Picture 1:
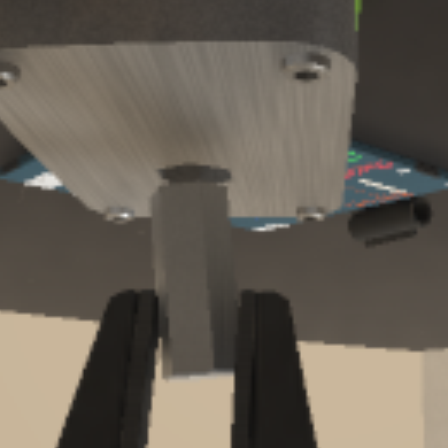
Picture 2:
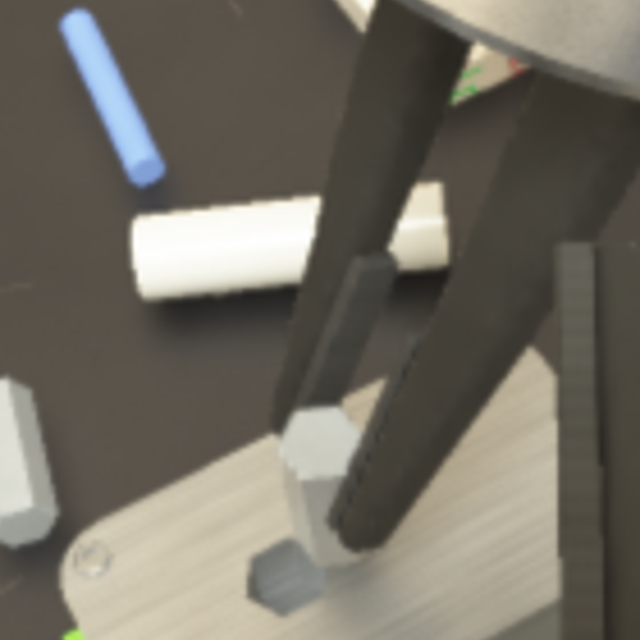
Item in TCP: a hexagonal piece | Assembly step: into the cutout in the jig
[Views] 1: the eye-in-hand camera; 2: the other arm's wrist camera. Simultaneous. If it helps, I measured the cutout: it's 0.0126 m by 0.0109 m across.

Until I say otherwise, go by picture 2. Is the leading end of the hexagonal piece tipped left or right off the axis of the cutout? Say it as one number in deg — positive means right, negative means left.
-1
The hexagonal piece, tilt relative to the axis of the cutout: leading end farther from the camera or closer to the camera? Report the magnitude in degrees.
Farther, 6°
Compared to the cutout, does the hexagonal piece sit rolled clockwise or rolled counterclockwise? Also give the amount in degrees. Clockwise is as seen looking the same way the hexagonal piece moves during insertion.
Clockwise, 23°
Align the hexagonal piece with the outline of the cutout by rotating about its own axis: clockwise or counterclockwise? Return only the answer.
Counterclockwise
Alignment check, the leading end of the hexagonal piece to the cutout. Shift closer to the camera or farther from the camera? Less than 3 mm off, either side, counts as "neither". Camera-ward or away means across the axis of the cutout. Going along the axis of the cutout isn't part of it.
neither
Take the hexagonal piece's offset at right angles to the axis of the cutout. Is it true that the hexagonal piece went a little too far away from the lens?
Yes
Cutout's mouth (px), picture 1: (195, 175)
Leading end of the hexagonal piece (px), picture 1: (187, 189)
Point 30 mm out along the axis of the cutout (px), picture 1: (190, 373)
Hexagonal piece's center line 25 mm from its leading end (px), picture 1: (201, 365)
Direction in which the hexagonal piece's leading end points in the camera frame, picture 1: [-0.10, -0.97, 0.21]
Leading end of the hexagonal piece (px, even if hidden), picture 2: (336, 532)
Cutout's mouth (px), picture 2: (286, 576)
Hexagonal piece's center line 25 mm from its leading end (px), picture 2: (321, 447)
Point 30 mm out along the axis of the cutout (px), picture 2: (253, 458)
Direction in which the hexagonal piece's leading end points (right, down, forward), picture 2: [0.00, 0.60, 0.80]
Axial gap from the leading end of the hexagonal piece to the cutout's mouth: 5 mm
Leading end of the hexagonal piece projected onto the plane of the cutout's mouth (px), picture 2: (340, 549)
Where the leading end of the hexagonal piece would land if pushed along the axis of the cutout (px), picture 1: (189, 159)
